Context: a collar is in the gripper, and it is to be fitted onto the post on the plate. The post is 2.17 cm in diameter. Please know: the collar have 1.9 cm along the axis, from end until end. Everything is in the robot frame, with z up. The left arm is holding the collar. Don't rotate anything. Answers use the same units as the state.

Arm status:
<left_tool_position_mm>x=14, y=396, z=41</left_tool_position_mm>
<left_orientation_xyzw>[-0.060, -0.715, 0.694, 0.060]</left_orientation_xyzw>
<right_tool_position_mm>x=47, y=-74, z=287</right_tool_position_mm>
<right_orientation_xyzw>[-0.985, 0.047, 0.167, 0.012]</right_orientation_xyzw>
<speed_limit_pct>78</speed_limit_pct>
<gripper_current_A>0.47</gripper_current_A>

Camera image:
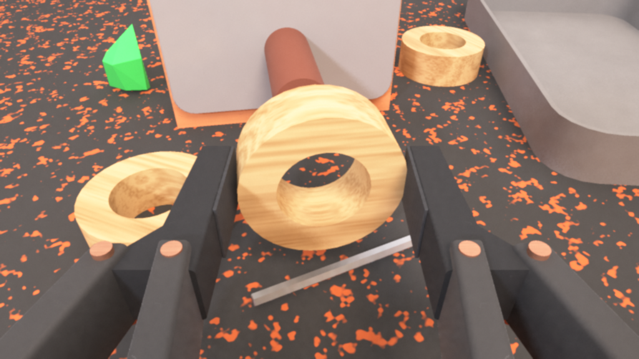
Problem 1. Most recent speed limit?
78%
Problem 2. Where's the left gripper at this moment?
x=14, y=396, z=41
